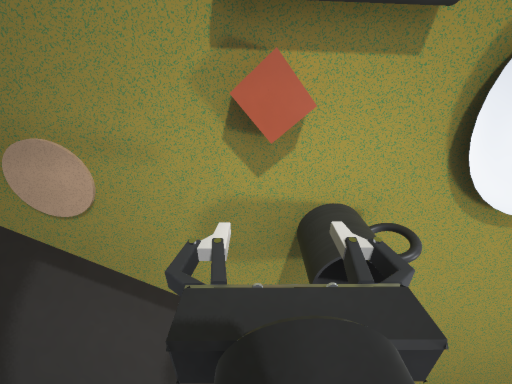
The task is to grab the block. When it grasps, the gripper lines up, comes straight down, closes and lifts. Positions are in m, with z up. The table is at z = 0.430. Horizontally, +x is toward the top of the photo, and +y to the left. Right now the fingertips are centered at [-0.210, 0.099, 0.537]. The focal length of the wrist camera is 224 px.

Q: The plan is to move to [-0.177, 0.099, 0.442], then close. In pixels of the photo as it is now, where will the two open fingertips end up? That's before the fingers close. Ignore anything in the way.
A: [238, 147] and [307, 147]

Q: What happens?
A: The fingers miss it, and close on air.

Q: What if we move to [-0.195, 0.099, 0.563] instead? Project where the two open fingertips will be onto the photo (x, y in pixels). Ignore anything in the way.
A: [225, 233] and [346, 233]

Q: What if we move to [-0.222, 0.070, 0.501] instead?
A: [268, 214] and [348, 214]
